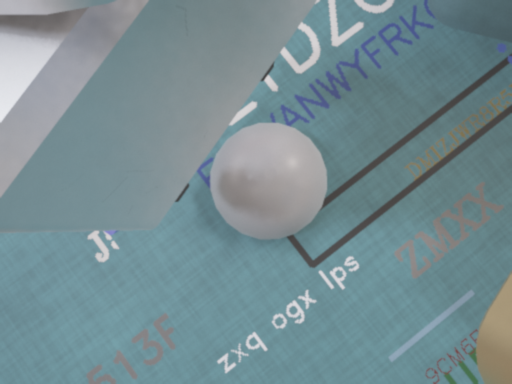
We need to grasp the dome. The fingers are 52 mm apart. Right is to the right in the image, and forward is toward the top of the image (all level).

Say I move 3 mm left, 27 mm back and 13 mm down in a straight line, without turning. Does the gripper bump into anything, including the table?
No.
